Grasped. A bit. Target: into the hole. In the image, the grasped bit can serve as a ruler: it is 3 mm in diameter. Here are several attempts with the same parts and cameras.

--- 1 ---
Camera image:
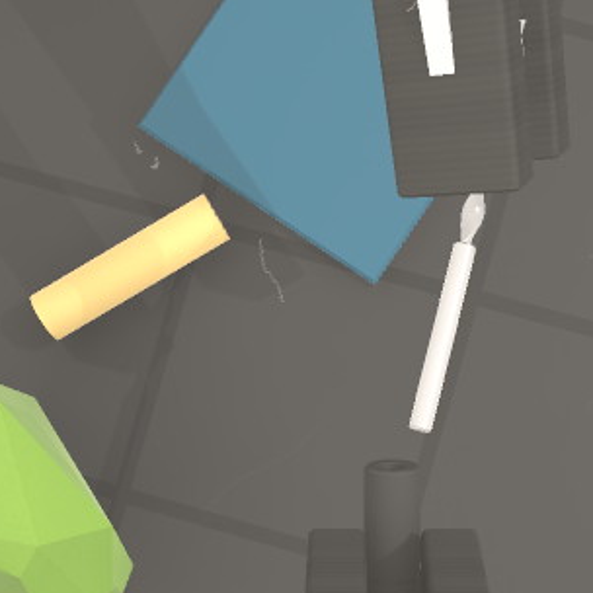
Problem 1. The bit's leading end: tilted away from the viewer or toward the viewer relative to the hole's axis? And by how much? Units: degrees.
Toward, 18 deg

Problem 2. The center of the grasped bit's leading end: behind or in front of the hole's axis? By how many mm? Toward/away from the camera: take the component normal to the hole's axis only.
In front, 1.5 mm

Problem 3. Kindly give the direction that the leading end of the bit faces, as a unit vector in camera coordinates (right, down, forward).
[-0.24, 0.97, -0.07]

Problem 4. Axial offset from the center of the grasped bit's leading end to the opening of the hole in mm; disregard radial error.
5.1 mm

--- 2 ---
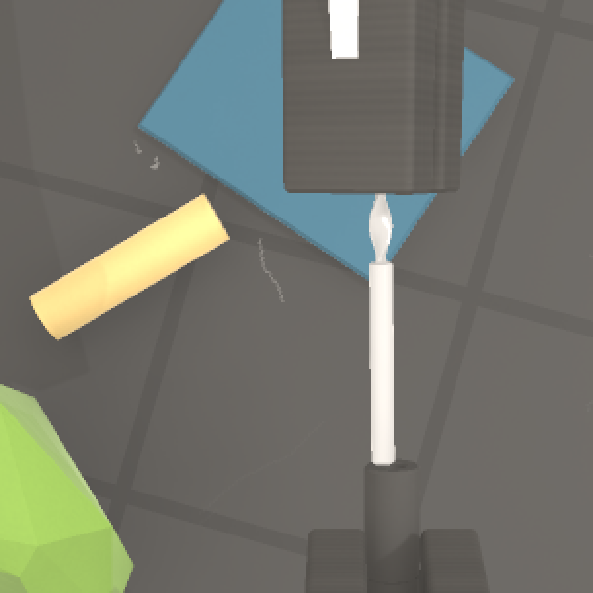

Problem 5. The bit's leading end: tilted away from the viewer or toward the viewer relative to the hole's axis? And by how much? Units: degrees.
Toward, 2 deg

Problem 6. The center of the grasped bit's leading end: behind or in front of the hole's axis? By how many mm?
In front, 6.1 mm

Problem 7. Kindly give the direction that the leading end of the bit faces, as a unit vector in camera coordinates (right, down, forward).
[0.02, 0.98, 0.19]

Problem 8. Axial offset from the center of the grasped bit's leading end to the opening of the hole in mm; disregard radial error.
1.7 mm

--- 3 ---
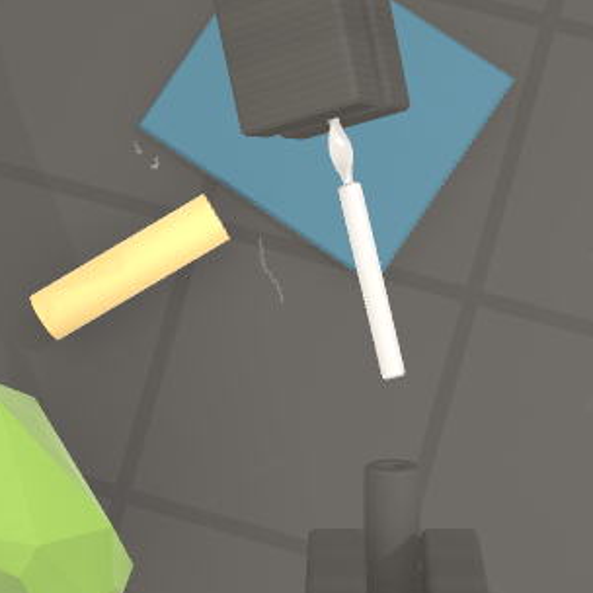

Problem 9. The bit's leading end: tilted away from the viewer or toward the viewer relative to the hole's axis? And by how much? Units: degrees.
Toward, 9 deg

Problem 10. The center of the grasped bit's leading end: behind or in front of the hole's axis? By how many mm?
In front, 1.3 mm

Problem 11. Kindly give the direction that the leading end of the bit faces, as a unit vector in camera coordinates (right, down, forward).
[0.23, 0.97, 0.05]

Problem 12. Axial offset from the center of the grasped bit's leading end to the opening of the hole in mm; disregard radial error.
12.1 mm

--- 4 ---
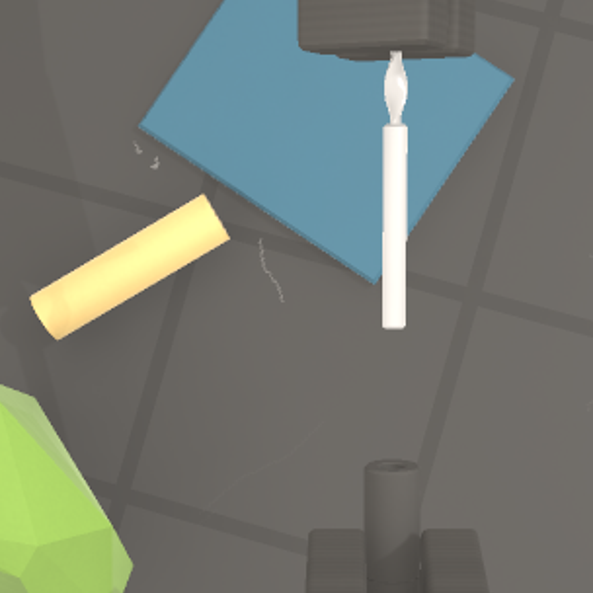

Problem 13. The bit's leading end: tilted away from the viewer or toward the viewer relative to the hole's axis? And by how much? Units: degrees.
0 deg

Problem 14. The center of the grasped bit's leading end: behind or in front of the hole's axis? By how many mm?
0.0 mm

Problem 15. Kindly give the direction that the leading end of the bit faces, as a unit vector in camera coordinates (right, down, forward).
[0.00, 0.97, 0.23]

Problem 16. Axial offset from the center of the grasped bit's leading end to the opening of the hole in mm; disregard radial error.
18.4 mm

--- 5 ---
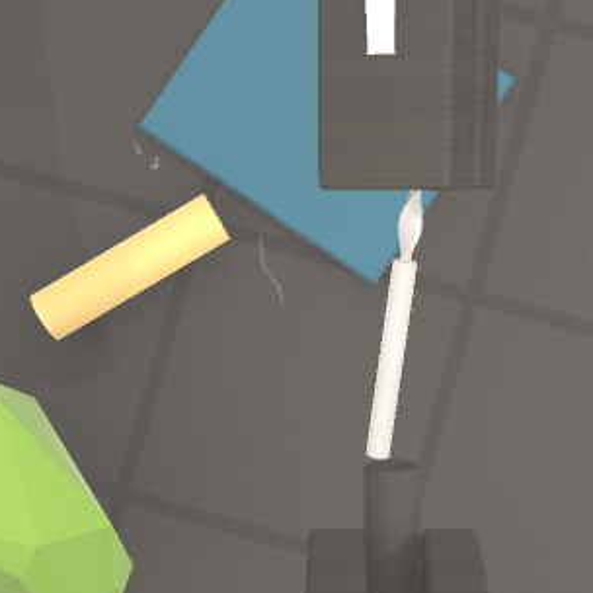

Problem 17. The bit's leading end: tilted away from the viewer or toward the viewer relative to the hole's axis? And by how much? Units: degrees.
Away, 1 deg

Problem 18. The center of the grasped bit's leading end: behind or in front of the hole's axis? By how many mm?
In front, 4.4 mm

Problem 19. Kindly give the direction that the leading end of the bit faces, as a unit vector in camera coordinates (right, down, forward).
[-0.13, 0.96, 0.24]

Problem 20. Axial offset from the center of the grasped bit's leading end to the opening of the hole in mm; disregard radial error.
2.2 mm
